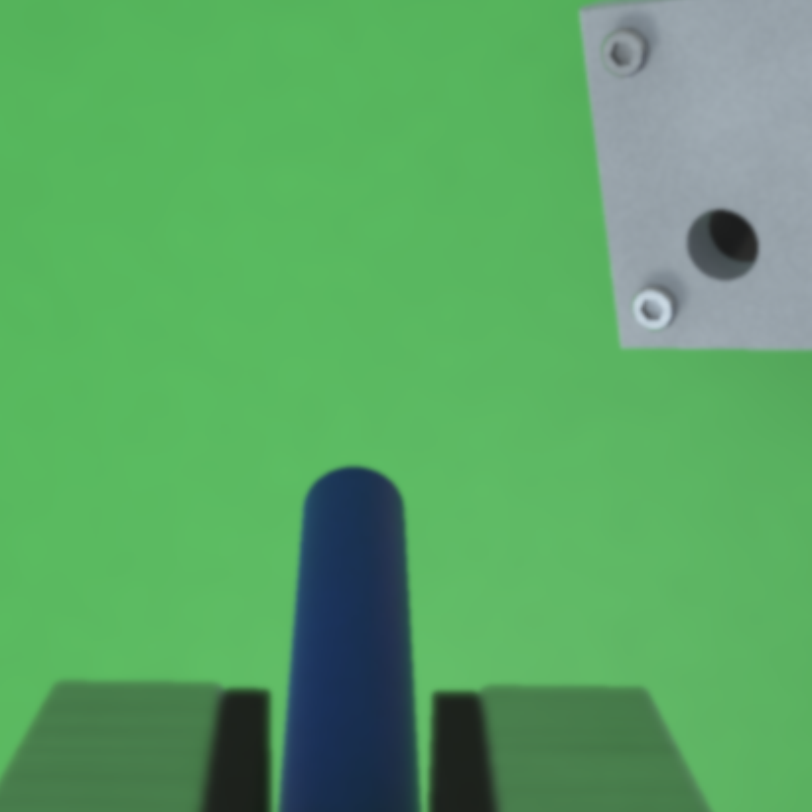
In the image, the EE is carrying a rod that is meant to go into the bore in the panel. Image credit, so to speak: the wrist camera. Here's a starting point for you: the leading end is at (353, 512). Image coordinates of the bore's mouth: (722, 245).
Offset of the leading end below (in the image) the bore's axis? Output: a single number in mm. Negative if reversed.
-3.6
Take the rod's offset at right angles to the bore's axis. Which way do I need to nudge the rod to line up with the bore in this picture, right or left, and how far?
Left, 0.8 mm
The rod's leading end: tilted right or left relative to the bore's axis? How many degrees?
left, 32°
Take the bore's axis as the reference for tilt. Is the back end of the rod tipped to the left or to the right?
right
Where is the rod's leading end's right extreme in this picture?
(404, 512)
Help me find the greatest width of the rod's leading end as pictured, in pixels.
102 px
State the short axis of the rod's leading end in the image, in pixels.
90 px
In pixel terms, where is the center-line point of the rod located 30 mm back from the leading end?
(350, 790)
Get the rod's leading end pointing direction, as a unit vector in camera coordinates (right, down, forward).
[0.00, -0.37, 0.93]
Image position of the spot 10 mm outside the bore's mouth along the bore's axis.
(692, 269)
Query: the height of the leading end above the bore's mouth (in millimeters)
81.6 mm
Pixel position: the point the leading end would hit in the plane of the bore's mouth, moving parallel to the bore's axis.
(731, 216)
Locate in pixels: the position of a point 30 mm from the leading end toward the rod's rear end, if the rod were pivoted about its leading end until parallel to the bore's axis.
(58, 742)
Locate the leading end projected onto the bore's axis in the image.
(344, 553)
